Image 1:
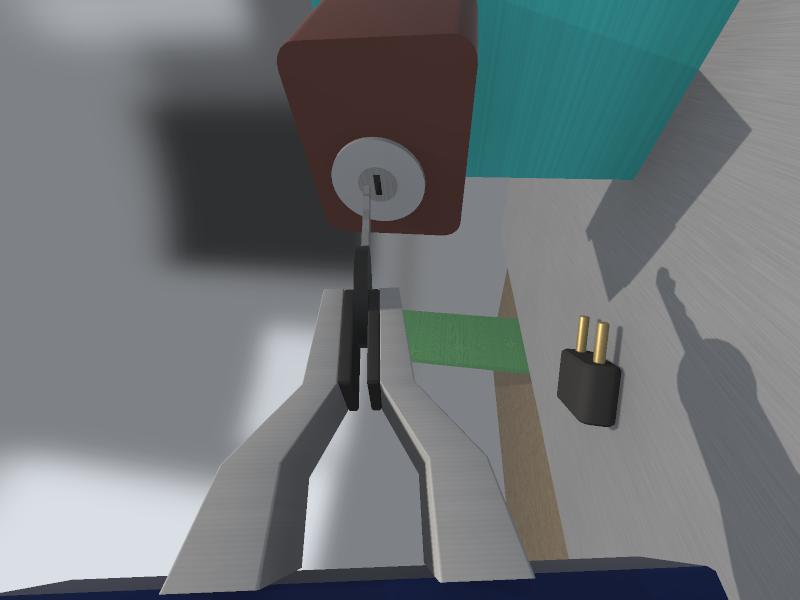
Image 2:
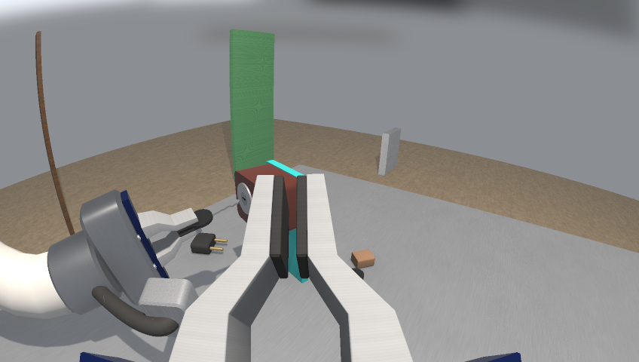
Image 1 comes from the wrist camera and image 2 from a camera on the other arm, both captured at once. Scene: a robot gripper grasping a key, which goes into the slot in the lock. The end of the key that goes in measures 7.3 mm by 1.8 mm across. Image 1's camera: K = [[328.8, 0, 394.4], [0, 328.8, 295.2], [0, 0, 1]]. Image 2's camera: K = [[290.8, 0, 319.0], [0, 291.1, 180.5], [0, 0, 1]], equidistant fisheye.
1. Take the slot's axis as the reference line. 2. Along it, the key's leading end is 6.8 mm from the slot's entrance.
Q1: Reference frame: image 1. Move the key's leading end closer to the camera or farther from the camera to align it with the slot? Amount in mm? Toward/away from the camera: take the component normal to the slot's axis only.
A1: Farther, 3.3 mm
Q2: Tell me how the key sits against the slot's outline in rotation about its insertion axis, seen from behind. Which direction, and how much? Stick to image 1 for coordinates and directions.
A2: Clockwise, 5 degrees
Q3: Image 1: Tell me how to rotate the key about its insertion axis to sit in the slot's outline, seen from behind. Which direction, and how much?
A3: Counterclockwise, 5 degrees
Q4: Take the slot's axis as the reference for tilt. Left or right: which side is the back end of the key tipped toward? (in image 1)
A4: Right
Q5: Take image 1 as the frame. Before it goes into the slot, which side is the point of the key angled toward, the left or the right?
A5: It's angled toward the left.
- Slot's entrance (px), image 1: x=377, y=185
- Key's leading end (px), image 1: x=367, y=187
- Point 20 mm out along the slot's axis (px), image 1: x=366, y=227
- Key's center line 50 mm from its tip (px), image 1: x=363, y=330
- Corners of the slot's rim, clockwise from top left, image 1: x=373, y=174, x=379, y=174, x=382, y=194, x=376, y=194
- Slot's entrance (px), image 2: x=244, y=198
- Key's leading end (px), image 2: x=239, y=200
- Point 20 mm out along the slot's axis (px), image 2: x=225, y=204
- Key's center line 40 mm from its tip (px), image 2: x=201, y=218
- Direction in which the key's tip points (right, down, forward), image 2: [0.78, -0.37, 0.51]
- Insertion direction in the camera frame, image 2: [0.77, -0.22, 0.60]
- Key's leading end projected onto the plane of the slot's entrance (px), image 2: x=245, y=198
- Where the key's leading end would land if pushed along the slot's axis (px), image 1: x=371, y=173
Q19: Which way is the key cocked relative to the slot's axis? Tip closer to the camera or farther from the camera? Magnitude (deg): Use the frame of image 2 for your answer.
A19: Closer, 6°
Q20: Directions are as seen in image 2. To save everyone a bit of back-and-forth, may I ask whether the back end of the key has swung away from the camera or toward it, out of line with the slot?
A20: Away
